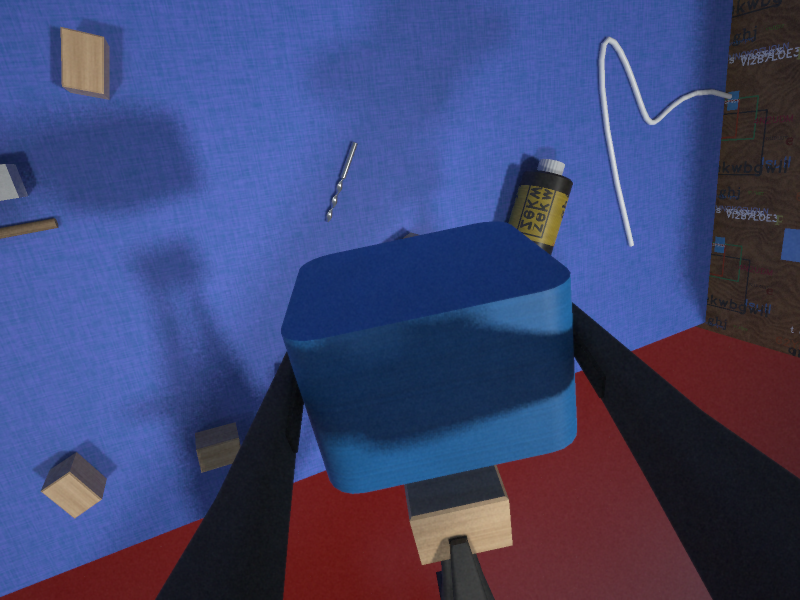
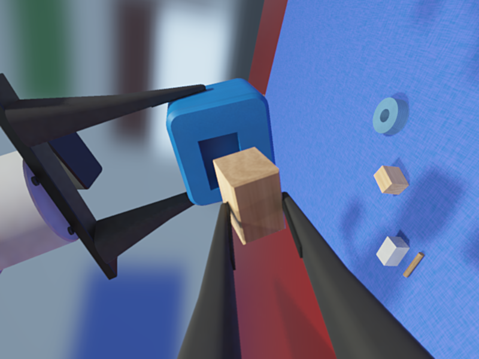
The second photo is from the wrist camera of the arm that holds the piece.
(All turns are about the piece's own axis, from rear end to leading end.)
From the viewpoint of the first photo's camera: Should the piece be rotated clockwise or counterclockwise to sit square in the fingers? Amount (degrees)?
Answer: 0.1° counterclockwise
